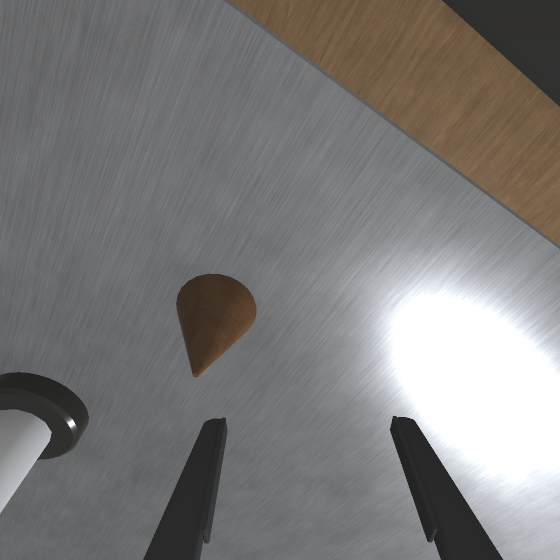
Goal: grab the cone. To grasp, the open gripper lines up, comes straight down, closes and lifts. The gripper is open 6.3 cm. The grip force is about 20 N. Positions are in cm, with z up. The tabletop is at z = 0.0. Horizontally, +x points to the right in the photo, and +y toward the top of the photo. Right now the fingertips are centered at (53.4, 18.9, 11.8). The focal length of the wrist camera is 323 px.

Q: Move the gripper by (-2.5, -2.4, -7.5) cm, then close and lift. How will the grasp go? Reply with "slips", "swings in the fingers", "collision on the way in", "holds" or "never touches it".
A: collision on the way in
